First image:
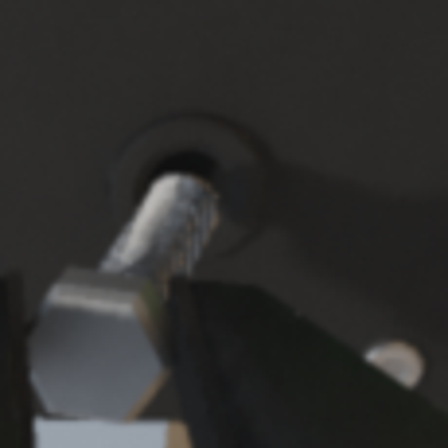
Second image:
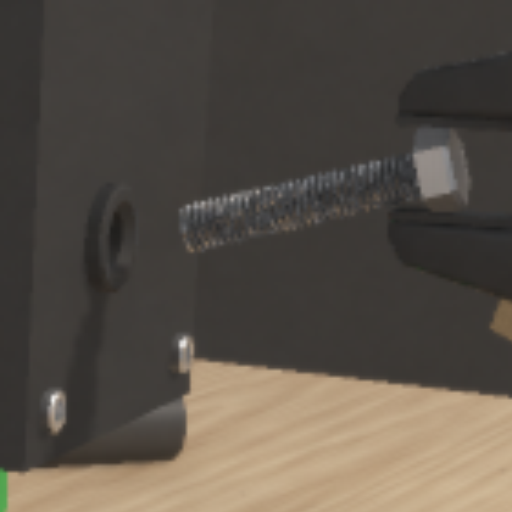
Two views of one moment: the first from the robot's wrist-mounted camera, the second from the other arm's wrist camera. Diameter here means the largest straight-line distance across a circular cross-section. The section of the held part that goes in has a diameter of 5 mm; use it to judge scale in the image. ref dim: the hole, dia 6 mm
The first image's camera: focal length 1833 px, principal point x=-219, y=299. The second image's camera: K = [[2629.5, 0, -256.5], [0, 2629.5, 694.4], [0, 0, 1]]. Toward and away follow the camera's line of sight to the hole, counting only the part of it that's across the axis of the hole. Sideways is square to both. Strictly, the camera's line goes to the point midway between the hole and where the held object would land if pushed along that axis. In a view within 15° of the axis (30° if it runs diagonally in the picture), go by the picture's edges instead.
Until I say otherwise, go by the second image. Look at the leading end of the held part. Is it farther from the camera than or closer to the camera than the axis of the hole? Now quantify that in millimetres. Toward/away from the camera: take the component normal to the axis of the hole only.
1.2 mm farther
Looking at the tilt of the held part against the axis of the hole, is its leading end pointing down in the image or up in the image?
down
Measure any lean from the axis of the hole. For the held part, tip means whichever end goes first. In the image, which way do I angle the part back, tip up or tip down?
Tip up
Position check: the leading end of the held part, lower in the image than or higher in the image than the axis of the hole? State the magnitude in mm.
1.5 mm higher
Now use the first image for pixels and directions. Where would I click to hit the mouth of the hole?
x=189, y=194
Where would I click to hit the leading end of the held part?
x=183, y=208
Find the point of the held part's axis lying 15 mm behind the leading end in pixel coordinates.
x=139, y=279
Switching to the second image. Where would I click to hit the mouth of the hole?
x=121, y=239
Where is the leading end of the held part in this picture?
x=187, y=229
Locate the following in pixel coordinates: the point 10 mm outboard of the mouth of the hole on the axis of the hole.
x=213, y=246
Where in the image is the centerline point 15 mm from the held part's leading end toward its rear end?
x=328, y=196
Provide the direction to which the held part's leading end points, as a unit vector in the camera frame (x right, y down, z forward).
[-0.87, 0.14, 0.48]
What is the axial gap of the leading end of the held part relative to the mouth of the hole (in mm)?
6.6
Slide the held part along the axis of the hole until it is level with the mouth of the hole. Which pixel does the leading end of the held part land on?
x=127, y=225
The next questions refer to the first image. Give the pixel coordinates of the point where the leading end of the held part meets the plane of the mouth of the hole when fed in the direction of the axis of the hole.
x=172, y=175
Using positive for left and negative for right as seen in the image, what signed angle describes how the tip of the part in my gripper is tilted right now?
-15°
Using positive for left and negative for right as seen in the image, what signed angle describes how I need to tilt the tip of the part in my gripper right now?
15°
